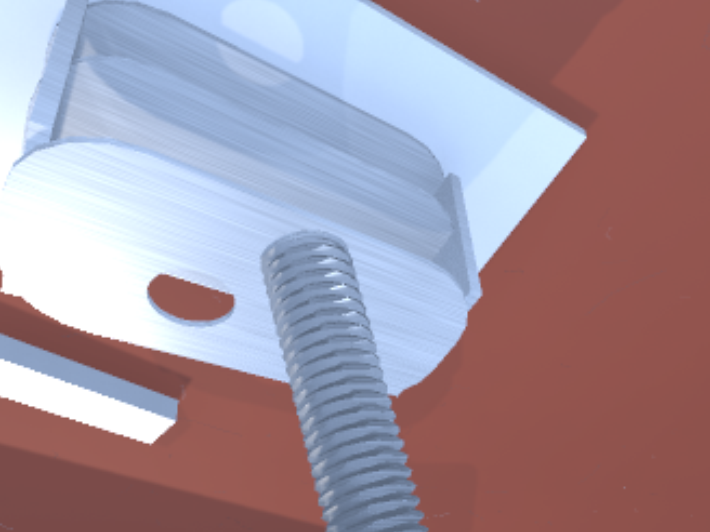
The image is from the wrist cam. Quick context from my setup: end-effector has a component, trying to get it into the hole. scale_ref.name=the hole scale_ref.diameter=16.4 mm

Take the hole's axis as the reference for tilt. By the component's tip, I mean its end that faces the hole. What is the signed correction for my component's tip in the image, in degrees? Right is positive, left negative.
13°
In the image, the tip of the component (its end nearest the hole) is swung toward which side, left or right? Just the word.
left
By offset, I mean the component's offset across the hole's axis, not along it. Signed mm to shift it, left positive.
19.6 mm
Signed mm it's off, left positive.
-19.6 mm
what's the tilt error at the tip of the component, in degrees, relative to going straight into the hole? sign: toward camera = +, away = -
+12°
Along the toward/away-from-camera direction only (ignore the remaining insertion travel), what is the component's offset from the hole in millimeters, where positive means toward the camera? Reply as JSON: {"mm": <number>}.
{"mm": 25.4}
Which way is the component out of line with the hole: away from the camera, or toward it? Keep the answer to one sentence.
It is out of line toward the camera.
